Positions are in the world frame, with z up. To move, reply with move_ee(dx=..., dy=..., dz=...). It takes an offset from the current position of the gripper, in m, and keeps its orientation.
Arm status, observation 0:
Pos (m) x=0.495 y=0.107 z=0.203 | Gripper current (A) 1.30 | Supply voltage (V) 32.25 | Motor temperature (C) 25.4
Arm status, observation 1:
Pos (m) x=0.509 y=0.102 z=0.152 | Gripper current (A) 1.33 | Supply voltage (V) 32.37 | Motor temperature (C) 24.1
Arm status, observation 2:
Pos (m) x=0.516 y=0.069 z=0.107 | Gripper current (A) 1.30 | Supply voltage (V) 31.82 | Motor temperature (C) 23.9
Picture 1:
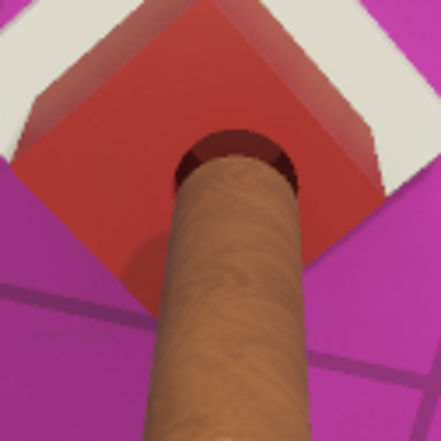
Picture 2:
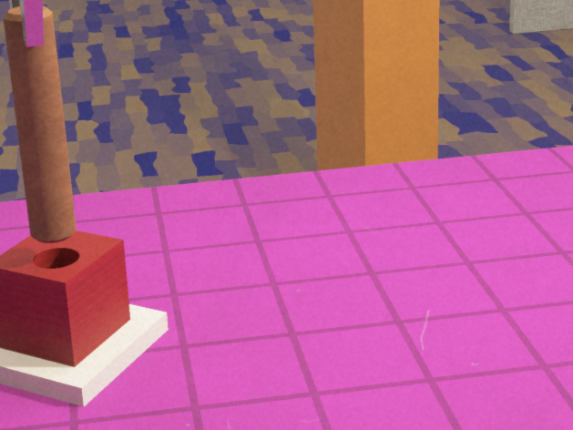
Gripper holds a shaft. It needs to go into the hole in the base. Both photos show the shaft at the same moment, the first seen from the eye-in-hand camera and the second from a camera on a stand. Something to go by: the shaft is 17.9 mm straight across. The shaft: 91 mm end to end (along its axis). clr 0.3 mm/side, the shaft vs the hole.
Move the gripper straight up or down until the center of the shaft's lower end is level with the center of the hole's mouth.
move_ee(dx=0.000, dy=0.000, dz=-0.010)
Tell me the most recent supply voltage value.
31.82 V
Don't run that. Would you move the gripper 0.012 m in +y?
move_ee(dx=0.000, dy=0.012, dz=0.000)
